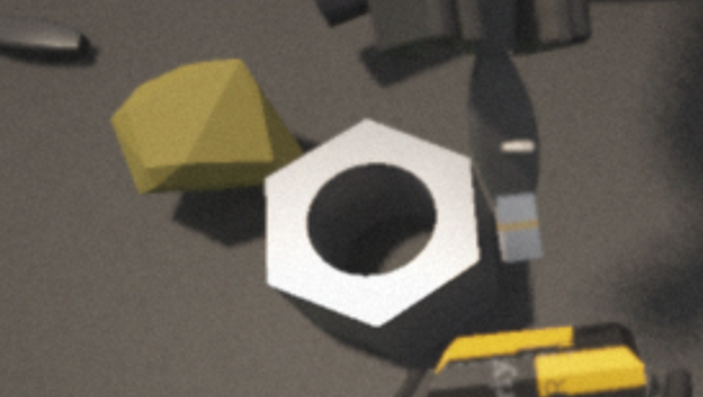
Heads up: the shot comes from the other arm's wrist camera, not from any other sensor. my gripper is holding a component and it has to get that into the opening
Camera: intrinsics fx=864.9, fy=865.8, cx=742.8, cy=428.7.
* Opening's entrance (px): (537, 348)
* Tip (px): (522, 258)
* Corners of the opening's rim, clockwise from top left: (518, 348), (557, 344), (557, 348), (517, 353)
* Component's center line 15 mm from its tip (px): (502, 122)
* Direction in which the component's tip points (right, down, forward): [0.06, 0.94, 0.34]
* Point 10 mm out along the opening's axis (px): (525, 267)
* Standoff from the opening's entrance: 11.5 mm
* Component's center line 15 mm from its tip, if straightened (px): (502, 122)

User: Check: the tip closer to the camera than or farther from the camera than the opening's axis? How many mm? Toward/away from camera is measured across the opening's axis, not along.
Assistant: 2.8 mm closer

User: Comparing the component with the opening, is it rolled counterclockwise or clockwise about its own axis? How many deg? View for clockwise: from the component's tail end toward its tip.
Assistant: Unclear from this view: somewhere between 10° counterclockwise and 43° counterclockwise. A closer look or another angle would help.

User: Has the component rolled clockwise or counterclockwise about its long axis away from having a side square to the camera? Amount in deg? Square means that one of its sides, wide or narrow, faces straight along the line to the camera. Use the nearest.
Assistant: Unclear from this view: somewhere between 9° clockwise and 24° counterclockwise. I'd look again from closer, or from another side.
